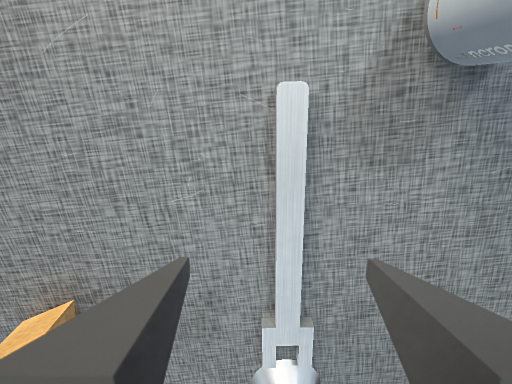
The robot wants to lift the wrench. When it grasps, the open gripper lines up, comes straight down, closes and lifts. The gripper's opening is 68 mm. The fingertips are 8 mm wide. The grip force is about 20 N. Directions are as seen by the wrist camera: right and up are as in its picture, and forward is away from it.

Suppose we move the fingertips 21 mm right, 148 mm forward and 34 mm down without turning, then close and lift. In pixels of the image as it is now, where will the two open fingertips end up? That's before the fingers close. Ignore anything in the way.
(251, 260) and (326, 261)

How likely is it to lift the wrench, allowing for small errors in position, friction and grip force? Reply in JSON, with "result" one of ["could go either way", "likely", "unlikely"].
{"result": "likely"}

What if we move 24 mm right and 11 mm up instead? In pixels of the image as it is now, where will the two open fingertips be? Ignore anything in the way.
(253, 236) and (429, 238)

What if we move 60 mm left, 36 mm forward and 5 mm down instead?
(87, 256) and (221, 258)
